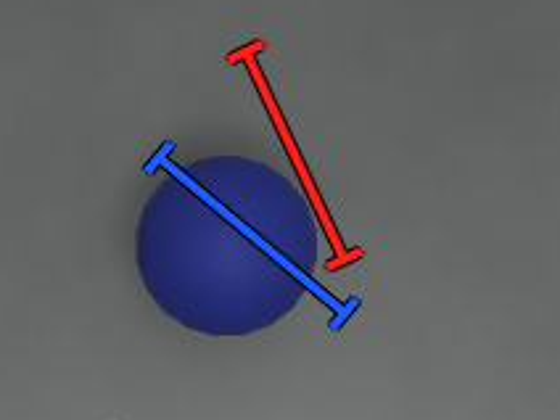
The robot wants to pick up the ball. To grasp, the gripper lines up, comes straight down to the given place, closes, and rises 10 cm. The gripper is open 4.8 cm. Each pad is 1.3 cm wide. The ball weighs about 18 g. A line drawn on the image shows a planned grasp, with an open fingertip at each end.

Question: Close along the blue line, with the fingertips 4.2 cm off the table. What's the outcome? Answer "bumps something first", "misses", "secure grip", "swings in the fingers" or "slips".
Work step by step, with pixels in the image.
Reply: Open fingertips: [159, 157] and [344, 313]
Way in: clear.
Between the pads: nothing. They close 0.3 cm short of it.
Answer: misses
